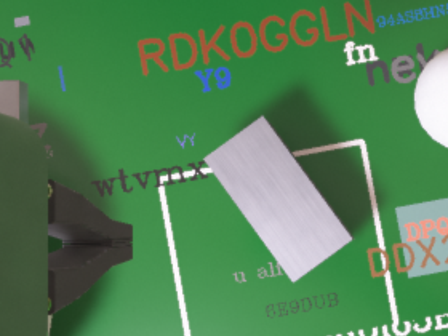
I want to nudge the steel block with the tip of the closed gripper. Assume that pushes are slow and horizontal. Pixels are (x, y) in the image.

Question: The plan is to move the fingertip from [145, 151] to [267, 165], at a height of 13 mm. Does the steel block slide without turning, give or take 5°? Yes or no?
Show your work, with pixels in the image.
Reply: In the image, it goes mostly right.
The center of mass is at [282, 200].
The push's line passes above the center of mass.
Pushing right, above the center of mass, turns it clockwise.
Answer: No
